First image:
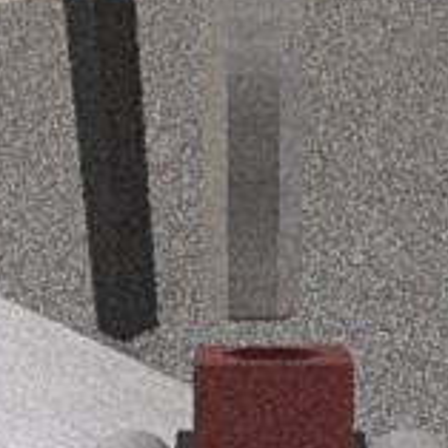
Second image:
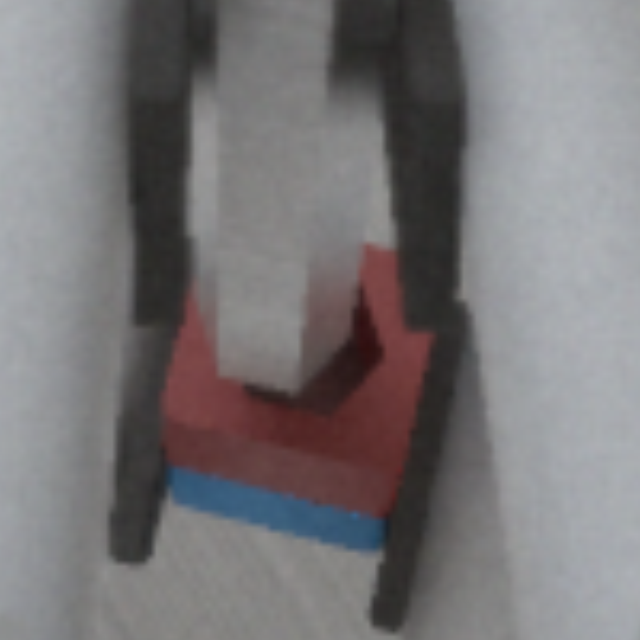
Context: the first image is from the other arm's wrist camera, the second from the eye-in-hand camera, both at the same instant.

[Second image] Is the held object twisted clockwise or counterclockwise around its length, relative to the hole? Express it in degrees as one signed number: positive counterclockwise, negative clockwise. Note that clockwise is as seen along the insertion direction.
1
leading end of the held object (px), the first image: (252, 317)
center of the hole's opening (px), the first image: (272, 353)
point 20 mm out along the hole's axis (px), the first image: (273, 143)
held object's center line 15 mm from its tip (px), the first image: (252, 158)
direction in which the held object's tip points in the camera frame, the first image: [0.00, 0.98, 0.19]
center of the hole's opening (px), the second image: (304, 338)
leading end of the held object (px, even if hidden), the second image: (272, 322)
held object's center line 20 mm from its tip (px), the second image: (278, 217)
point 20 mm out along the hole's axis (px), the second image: (314, 237)
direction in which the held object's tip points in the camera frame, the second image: [0.03, 0.45, 0.89]
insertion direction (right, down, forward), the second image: [0.03, 0.45, 0.89]
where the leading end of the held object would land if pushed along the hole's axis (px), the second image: (271, 339)
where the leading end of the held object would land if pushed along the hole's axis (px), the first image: (252, 354)
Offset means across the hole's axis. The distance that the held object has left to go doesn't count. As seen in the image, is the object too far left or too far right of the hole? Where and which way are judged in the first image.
Too far left
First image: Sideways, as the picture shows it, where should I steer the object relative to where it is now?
Further right
